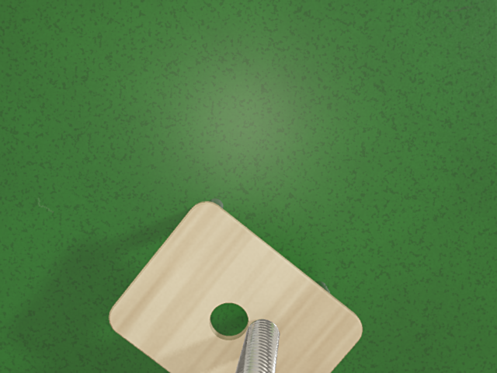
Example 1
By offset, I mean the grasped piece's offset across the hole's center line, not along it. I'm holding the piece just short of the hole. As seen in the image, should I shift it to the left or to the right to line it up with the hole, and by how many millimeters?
To the left, 8.2 mm
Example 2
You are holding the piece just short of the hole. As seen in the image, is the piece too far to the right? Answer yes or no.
Yes
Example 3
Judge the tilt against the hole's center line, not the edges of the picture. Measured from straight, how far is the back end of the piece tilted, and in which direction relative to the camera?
2.0°, away from the camera
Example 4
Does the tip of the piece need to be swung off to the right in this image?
No.
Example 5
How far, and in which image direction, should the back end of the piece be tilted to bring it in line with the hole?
7.6° to the right
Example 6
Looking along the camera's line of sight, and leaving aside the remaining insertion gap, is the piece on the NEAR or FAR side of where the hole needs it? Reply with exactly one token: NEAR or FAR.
FAR
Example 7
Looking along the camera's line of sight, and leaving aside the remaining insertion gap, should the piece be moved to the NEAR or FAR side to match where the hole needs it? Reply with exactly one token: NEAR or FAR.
NEAR
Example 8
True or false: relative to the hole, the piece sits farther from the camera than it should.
True
